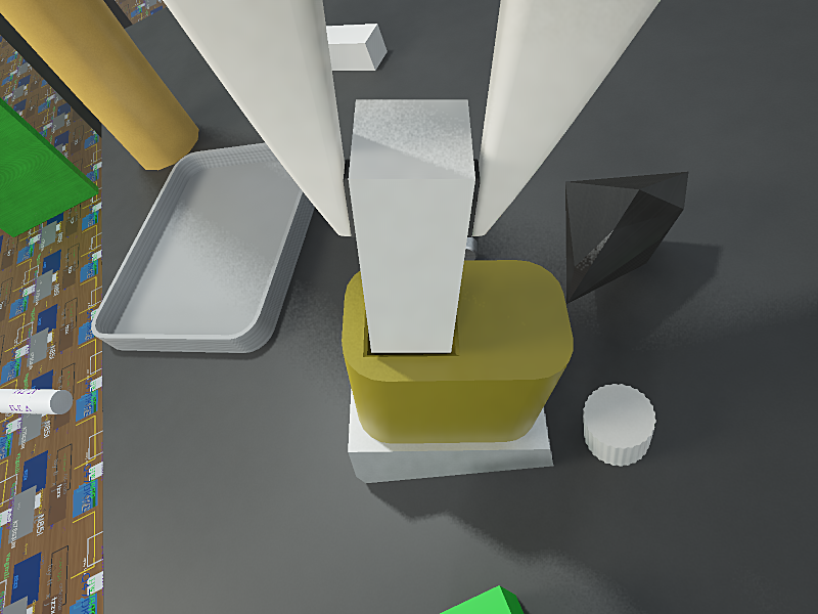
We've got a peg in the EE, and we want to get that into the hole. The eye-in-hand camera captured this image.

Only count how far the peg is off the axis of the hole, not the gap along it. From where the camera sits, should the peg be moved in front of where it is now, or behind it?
behind
